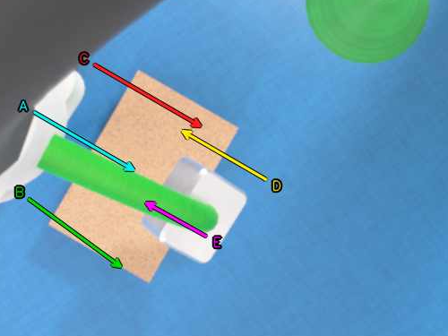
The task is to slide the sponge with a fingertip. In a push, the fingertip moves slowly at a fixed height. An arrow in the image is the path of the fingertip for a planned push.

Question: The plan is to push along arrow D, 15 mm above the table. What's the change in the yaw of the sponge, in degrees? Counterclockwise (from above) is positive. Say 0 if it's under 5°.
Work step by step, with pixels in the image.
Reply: The push goes from (265, 179) to (183, 131).
In the image, it goes mostly left.
The center of mass is at (144, 175).
The push's line passes above the center of mass.
Pushing left, above the center of mass, turns it counterclockwise.
Answer: 21
